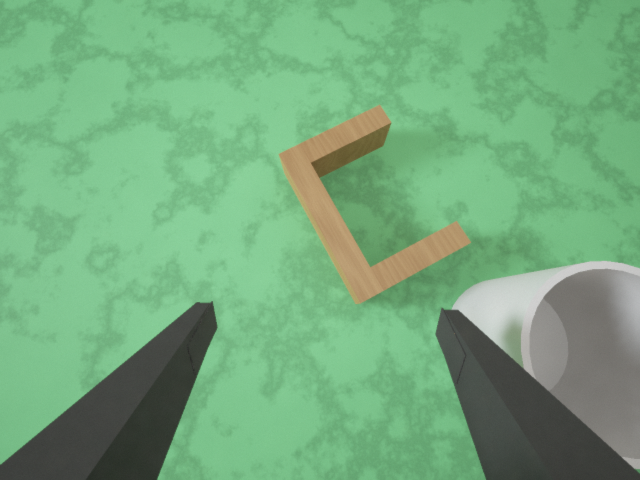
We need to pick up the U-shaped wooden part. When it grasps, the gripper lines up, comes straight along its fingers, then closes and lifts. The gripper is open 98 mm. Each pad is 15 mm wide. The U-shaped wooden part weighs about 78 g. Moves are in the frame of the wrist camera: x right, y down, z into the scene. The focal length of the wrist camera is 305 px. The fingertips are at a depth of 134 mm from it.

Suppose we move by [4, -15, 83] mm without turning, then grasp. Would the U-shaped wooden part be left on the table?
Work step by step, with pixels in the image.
Open fingertips: [260, 264] and [398, 268]
Their height above the table: 10 mm
Way in: a finger hits the U-shaped wooden part at [407, 277].
Answer: Yes
